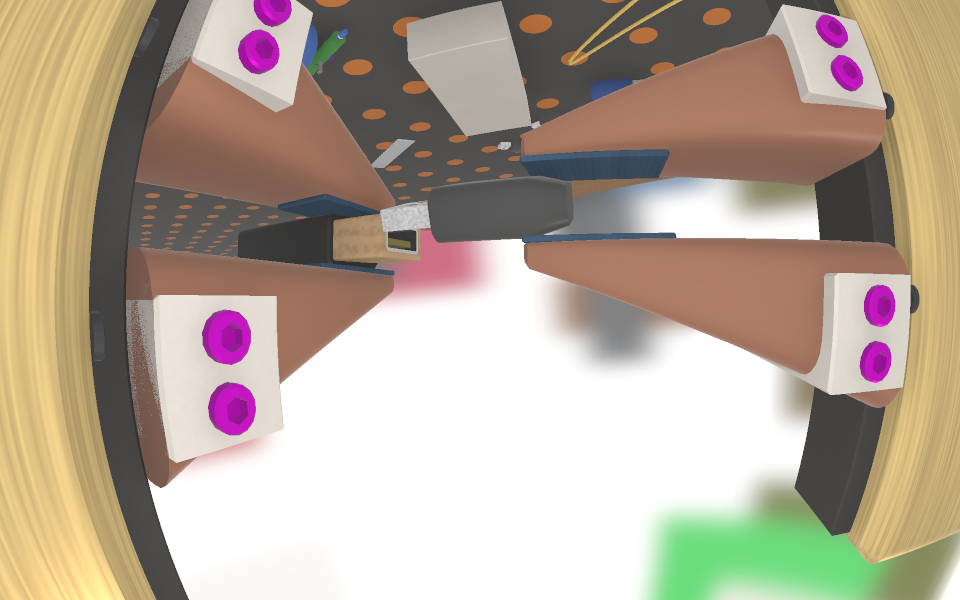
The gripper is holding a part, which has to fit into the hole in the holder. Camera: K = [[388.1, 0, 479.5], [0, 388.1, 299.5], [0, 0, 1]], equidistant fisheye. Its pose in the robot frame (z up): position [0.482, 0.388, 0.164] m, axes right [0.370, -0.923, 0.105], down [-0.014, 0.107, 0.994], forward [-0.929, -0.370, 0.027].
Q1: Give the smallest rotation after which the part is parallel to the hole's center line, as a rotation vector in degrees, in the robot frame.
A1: [0, 0, 0]
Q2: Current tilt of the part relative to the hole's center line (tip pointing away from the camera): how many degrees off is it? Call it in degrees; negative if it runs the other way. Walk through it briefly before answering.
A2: If it were straight, the part would be seen about 59° from end-on
It's seen about 59° from end-on
Its back end leans 59 - 59 = 0°
So: 0
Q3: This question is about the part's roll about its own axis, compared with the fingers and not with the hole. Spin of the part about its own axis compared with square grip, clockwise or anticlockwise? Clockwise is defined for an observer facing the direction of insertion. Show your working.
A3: Across its tip, its midline runs from [394, 206] to [397, 227]
Square in the fingers, that would run from [395, 206] to [395, 227]
So it's rolled about 17° anticlockwise
So: Anticlockwise
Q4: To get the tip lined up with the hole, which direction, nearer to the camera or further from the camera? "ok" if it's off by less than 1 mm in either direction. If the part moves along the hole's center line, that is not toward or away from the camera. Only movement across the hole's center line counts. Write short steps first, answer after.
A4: Tip at [395, 216], hole at [402, 238]
Gap along the axis ≈ 0.1 mm
Pushed straight in, it lands at [395, 216]
Its miss has a component of 5.9 px nearer to the camera
Scale that way ≈ 2.36 px/mm
Offset = 5.9 / 2.36 = 2.5 mm
So: Further
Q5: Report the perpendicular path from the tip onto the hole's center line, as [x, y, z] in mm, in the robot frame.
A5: [-2.7, -1.8, 4.4]
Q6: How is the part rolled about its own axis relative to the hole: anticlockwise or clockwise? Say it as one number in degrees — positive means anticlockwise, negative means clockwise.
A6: 17
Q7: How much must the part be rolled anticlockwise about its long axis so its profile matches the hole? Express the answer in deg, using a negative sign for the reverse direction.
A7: -17
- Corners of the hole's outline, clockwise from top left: [387, 224], [416, 231], [416, 251], [387, 247]
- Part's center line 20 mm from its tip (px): [485, 208]
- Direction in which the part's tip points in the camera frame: [-0.94, 0.00, 0.33]
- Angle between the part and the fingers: 1°
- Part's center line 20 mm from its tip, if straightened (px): [485, 208]
